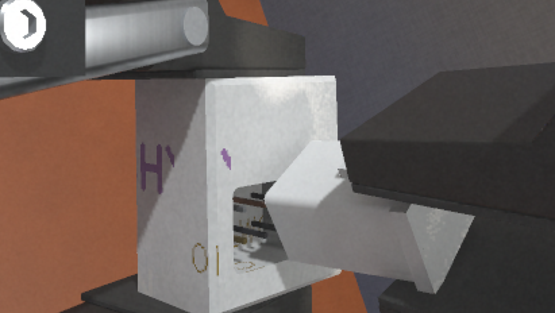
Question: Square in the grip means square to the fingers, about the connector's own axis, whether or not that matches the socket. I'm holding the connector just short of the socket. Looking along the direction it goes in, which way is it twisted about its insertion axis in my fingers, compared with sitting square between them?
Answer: Counterclockwise
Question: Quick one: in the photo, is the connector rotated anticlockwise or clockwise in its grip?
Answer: It's rotated anticlockwise in its grip.
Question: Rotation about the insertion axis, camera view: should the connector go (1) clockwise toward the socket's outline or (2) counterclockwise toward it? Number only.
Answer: 1
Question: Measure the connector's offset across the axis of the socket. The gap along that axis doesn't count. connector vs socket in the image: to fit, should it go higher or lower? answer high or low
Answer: low
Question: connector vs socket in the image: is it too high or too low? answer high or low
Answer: high
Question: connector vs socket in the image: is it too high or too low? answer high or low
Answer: high
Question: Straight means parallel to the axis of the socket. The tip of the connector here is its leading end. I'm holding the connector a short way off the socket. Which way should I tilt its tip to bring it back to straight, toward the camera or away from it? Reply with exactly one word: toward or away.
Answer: away
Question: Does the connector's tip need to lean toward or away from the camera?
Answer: It needs to lean away from the camera.
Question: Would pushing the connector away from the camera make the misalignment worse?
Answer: Yes
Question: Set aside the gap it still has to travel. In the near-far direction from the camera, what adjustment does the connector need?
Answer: Move it nearer the camera.
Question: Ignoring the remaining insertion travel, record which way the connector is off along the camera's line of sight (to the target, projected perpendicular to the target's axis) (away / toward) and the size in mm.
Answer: Away, 3.4 mm
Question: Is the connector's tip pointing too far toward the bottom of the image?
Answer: Yes
